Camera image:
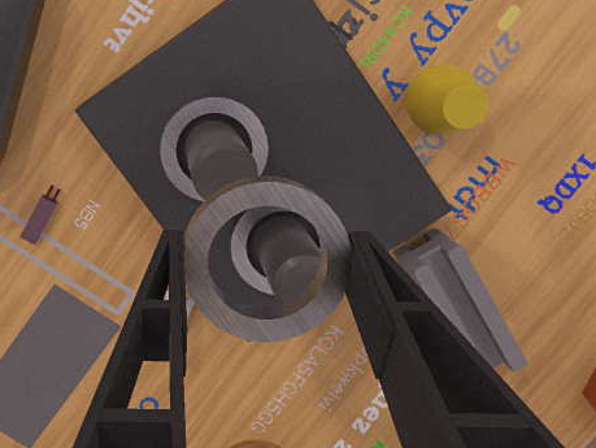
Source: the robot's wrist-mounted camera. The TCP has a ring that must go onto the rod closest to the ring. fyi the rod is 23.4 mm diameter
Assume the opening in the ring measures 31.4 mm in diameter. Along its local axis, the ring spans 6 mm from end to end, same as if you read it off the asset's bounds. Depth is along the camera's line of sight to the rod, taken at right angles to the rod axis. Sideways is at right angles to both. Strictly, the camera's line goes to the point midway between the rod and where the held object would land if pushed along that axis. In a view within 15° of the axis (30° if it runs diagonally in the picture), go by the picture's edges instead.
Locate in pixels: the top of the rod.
(225, 175)
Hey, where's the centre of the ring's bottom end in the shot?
(262, 253)
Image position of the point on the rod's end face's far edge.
(236, 200)
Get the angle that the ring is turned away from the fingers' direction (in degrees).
22
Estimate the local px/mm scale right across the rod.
2.9
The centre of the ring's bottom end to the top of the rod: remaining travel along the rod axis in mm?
43.8 mm
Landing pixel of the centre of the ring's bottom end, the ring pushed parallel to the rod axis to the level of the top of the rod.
(238, 201)
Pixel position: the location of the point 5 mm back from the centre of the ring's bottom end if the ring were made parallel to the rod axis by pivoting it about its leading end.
(266, 261)
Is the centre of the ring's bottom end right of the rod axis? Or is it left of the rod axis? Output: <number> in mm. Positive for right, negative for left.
+0.7
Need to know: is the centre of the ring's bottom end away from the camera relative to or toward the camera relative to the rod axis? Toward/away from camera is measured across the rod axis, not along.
Away
